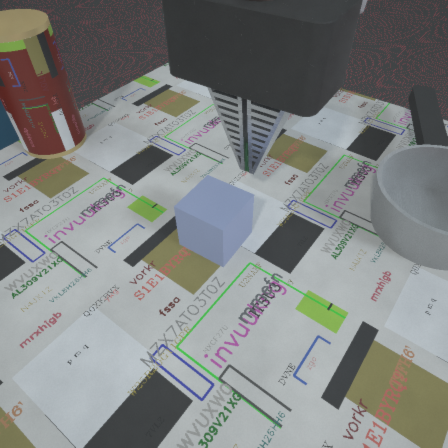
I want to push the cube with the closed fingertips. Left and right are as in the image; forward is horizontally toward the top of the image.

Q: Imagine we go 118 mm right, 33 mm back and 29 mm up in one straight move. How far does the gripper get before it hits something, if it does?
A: All the way
